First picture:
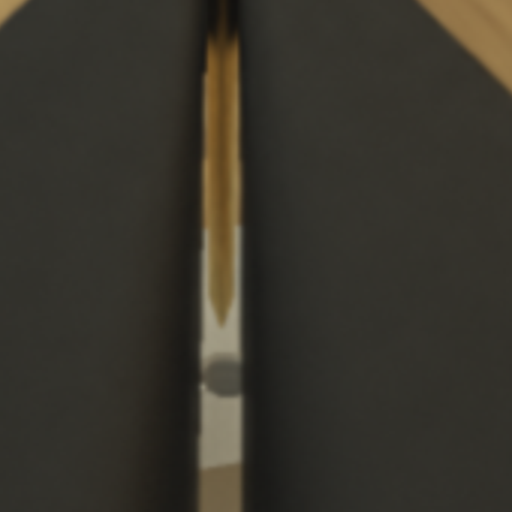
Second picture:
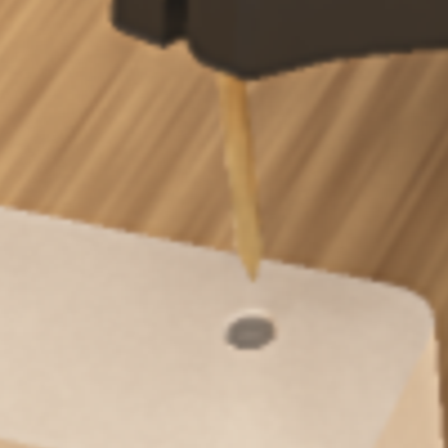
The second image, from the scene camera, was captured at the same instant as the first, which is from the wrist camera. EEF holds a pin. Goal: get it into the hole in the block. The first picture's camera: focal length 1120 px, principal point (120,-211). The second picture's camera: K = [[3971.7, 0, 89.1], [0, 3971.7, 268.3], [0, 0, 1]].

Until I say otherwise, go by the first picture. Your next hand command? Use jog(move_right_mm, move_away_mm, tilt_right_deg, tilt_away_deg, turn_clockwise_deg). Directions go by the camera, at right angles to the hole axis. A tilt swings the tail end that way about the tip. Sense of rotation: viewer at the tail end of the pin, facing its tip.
jog(0.4, 0.5, 0, 0, 0)
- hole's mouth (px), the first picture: (226,374)
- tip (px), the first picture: (221,327)
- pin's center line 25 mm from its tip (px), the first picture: (222,26)
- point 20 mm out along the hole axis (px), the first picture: (227,147)
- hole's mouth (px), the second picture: (250,329)
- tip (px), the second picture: (253,280)
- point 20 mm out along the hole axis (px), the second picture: (228,125)
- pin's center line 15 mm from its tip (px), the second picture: (237,126)
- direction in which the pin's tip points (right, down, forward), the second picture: [0.11, 0.74, 0.66]
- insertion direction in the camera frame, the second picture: [0.11, 0.74, 0.66]
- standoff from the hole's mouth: 4.8 mm
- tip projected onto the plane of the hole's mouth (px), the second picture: (258,327)
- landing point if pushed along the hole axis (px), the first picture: (221,379)
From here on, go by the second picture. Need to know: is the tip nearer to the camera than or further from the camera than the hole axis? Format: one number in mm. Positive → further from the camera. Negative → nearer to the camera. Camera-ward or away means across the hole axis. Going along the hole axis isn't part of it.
+0.1
